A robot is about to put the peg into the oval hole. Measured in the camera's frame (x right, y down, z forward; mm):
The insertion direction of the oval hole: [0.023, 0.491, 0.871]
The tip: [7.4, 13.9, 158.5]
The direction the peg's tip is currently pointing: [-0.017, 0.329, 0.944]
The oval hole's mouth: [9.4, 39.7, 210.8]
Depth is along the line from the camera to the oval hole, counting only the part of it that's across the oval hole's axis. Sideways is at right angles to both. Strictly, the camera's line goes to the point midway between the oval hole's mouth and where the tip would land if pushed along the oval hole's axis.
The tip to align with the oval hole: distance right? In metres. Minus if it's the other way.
0.0005
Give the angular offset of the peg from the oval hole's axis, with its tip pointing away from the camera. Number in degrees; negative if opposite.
10
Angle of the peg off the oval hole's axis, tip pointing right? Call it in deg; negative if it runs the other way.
-3
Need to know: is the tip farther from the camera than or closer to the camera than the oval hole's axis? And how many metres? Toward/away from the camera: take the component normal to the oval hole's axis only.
closer, 0.0033 m
